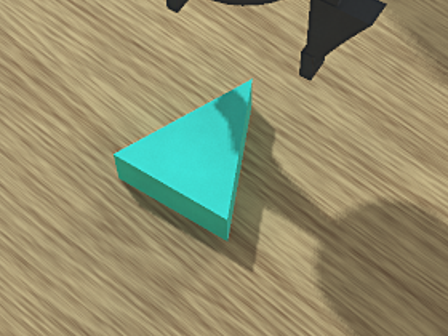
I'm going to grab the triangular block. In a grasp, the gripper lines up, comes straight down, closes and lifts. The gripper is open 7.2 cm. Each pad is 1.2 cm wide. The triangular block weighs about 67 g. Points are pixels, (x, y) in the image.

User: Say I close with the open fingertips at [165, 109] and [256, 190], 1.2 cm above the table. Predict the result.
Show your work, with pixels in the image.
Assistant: Way in: clear.
The fingers overlap it by 1.3 cm from their tips.
Width at the pads: 4.5 cm
Once gripped, the pads press on it about 25° from head-on.
Weight: about 67 g
Center of mass: [199, 161], 1.0 cm horizontally from the middle of where it's gripped
The pads can hold that.
Answer: It's held firmly, and lifts cleanly.
